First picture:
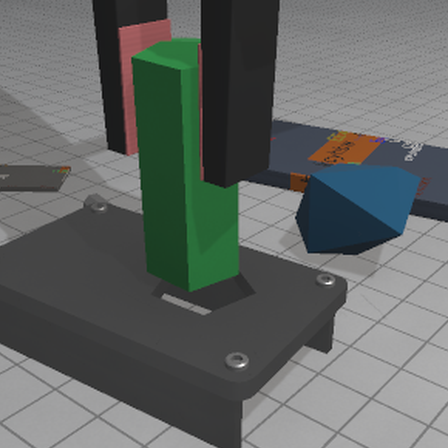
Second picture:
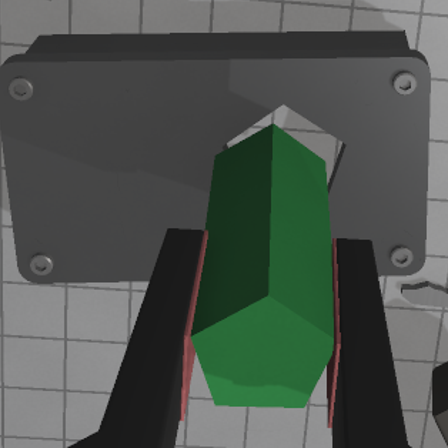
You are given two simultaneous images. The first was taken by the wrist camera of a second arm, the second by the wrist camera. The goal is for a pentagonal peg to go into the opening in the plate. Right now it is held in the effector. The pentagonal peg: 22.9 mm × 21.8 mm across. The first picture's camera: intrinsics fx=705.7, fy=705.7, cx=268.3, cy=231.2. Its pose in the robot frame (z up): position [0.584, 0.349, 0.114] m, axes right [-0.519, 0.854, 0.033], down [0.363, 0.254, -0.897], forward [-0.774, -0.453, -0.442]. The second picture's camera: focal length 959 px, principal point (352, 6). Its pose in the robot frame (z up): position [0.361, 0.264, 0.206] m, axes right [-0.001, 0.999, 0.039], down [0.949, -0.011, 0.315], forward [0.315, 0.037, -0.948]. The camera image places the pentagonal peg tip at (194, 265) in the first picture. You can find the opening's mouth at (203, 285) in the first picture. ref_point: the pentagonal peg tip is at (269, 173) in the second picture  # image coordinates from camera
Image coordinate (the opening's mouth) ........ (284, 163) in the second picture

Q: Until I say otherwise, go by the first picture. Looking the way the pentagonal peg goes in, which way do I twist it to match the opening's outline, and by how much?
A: Counterclockwise, 5.2°
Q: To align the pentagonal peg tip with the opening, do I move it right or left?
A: Right
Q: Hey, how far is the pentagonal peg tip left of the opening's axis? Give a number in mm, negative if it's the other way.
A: 2.3
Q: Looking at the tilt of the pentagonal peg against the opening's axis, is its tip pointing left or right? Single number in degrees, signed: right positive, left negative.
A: 0.8
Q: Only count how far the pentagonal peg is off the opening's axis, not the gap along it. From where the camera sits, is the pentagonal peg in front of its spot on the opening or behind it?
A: behind
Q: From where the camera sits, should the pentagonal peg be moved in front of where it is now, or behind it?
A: in front
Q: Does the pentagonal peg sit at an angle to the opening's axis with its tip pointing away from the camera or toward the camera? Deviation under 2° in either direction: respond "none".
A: Away
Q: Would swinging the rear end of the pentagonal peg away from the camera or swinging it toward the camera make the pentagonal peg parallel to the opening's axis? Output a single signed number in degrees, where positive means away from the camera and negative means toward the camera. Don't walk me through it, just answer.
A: 3.5
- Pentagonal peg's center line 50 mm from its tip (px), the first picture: (187, 72)
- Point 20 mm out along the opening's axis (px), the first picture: (203, 214)
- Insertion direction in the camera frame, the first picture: [-0.03, 0.90, 0.44]
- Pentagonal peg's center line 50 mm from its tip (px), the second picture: (264, 339)
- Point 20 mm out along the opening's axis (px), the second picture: (281, 212)
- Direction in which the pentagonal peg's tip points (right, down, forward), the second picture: [-0.06, -0.37, 0.93]
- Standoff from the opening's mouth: 4.8 mm
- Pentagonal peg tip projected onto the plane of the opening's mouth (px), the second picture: (270, 163)
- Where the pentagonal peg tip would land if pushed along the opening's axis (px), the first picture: (194, 281)
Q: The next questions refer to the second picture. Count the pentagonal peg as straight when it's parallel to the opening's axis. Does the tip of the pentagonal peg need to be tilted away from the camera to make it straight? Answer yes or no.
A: yes
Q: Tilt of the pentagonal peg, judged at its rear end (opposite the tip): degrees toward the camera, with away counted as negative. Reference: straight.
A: -3.1°
